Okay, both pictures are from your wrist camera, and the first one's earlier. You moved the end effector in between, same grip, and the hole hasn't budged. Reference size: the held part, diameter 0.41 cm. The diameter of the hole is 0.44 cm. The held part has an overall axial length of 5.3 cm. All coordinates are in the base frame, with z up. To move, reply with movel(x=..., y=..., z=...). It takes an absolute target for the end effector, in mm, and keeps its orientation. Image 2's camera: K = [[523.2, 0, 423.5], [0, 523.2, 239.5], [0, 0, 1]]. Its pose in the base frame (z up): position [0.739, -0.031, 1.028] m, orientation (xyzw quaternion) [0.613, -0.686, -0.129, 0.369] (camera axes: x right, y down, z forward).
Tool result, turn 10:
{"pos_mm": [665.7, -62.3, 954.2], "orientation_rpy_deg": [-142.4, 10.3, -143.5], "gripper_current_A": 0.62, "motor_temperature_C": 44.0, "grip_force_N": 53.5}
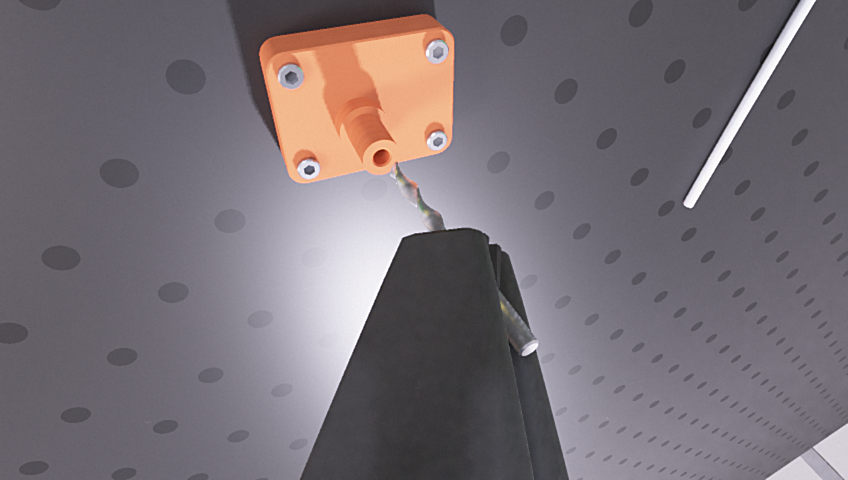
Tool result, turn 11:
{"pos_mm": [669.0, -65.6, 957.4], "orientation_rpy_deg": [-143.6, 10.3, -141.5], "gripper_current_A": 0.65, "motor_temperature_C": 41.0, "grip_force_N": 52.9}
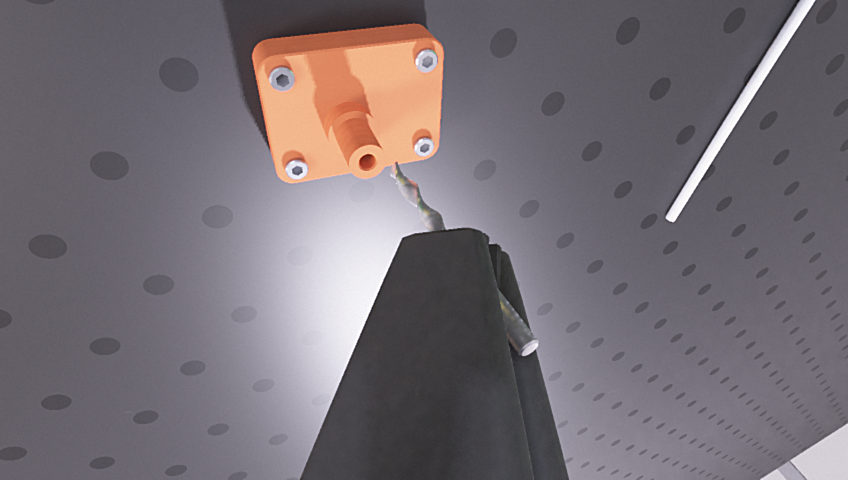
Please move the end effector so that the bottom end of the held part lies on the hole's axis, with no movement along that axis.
movel(x=663.9, y=-62.5, z=957.4)

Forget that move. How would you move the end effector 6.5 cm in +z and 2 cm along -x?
movel(x=649.0, y=-65.6, z=1022.4)

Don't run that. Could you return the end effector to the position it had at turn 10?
movel(x=665.7, y=-62.3, z=954.2)
